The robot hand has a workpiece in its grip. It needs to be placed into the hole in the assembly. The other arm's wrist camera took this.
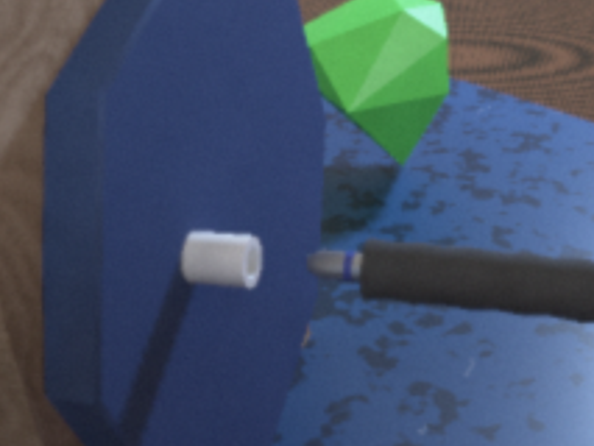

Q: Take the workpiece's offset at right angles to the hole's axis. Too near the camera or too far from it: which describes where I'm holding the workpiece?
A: Too near the camera.
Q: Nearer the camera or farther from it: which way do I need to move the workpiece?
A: Farther from it.
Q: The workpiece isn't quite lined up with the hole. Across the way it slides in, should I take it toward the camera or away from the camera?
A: away
